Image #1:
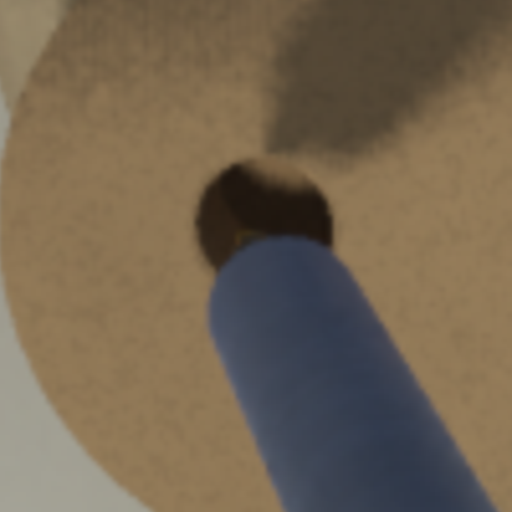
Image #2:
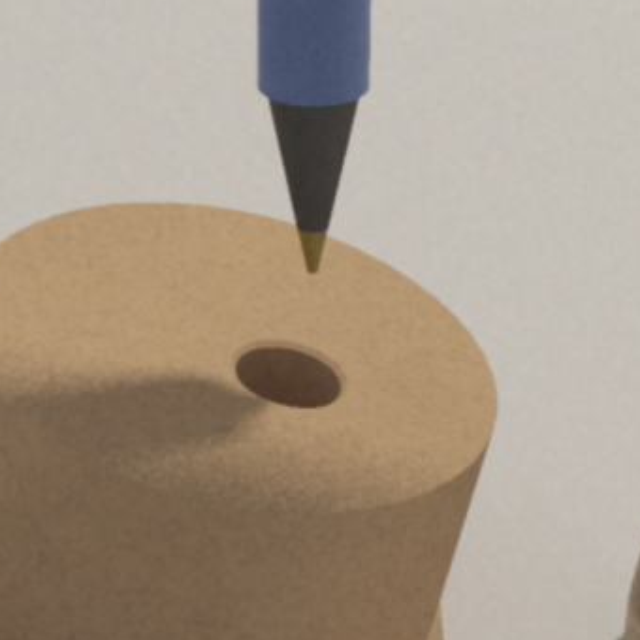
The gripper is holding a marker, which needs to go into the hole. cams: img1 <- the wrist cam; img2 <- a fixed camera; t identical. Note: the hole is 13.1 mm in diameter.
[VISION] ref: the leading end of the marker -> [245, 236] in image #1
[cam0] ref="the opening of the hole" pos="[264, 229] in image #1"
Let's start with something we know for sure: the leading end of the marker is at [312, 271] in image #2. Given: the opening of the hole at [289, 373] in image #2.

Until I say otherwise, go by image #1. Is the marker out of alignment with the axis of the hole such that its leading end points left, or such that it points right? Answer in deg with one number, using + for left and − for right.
+13

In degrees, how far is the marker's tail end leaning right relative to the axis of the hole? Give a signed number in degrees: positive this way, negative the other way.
+13

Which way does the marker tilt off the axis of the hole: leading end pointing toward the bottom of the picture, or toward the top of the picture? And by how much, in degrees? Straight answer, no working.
3° up

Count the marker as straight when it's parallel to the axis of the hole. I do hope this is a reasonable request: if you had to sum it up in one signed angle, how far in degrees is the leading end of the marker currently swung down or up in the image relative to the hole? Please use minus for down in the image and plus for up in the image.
+3°

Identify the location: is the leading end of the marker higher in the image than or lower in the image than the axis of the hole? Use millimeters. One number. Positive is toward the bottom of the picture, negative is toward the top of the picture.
-3

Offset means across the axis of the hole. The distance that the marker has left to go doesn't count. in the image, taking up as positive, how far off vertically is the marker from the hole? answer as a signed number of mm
+3 mm
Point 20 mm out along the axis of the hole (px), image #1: [243, 280]
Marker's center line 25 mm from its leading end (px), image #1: [289, 321]
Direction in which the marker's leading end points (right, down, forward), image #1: [-0.28, -0.45, 0.85]
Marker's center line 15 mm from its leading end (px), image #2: [313, 151]
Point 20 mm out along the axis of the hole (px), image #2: [325, 232]
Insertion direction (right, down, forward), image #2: [-0.20, 0.84, 0.51]
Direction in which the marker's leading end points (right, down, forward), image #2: [0.01, 0.91, 0.42]
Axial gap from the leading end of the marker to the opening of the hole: 16 mm
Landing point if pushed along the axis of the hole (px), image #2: [283, 385]
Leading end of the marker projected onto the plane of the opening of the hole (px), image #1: [262, 197]

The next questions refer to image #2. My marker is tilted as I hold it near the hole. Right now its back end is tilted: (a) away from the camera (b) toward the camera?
a

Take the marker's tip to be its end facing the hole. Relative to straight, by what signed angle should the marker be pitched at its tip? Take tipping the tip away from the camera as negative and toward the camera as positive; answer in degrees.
-5°
